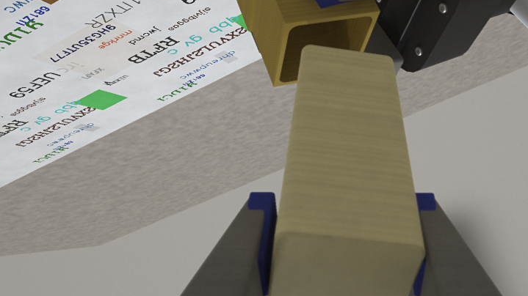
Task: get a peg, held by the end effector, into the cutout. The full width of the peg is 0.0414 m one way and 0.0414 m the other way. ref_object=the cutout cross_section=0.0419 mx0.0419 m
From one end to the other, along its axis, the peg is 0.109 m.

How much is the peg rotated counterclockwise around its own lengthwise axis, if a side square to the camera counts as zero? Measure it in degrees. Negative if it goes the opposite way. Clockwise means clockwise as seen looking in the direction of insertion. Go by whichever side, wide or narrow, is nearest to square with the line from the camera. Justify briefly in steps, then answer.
Across its leading end, its midline runs from (299, 83) to (383, 94)
Square to the camera, that would run from (299, 88) to (384, 88)
So it's rolled about 9° clockwise
Final answer: -9
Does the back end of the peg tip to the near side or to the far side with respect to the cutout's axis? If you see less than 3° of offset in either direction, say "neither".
near side
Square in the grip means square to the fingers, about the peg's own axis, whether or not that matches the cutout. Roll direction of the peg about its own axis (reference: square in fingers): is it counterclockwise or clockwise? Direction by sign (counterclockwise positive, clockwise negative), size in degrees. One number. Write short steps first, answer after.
Across its leading end, its midline runs from (299, 83) to (383, 94)
Square in the fingers, that would run from (299, 88) to (384, 88)
So it's rolled about 9° clockwise
Final answer: -9
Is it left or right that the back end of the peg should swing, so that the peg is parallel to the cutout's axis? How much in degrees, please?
right, 13°
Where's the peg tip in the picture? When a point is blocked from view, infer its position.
(341, 88)
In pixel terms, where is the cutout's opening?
(324, 50)
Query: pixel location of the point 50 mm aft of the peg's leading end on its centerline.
(341, 157)
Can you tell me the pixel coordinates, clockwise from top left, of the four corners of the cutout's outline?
(290, 26), (374, 15), (352, 70), (278, 83)
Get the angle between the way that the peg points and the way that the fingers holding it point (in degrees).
0°
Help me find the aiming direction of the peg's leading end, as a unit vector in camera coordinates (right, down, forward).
[0.00, -0.61, 0.79]
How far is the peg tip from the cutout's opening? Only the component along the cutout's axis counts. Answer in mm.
23.3 mm
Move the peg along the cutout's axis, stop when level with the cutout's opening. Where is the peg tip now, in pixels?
(324, 50)
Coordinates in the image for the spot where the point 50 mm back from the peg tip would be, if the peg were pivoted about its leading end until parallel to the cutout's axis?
(384, 182)
